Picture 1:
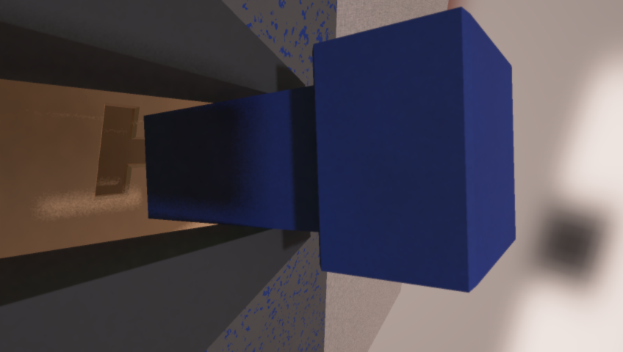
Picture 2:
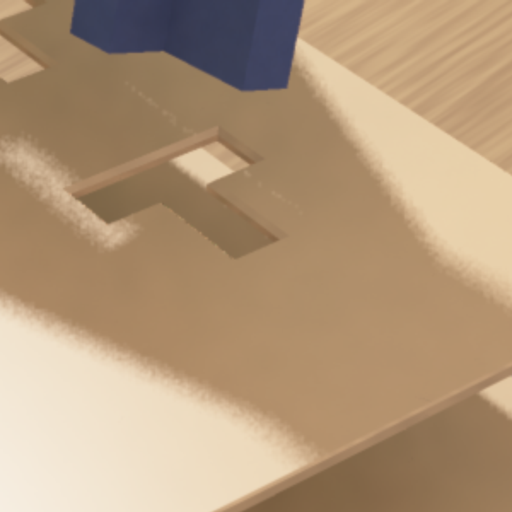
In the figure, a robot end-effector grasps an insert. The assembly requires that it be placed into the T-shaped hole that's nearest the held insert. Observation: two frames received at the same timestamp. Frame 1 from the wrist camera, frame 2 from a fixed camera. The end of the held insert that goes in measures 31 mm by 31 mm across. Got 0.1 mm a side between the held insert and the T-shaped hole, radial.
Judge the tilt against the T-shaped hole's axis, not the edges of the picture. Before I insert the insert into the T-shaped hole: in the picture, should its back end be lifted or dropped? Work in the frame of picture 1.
Dropped

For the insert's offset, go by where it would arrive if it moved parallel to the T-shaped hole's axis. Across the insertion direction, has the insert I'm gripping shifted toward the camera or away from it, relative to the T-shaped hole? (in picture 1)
It has shifted toward the camera.

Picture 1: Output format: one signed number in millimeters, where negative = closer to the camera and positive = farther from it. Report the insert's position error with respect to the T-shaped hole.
-2.2

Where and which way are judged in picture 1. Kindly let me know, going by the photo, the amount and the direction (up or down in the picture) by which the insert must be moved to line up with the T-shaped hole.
Down, 0.8 mm

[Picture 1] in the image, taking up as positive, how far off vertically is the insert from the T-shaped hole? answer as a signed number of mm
+0.8 mm

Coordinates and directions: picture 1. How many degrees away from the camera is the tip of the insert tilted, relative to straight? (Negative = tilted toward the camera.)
11°

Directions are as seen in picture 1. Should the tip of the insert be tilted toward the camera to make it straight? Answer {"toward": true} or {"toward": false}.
{"toward": true}

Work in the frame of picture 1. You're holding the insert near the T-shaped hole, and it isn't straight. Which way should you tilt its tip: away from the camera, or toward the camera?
toward
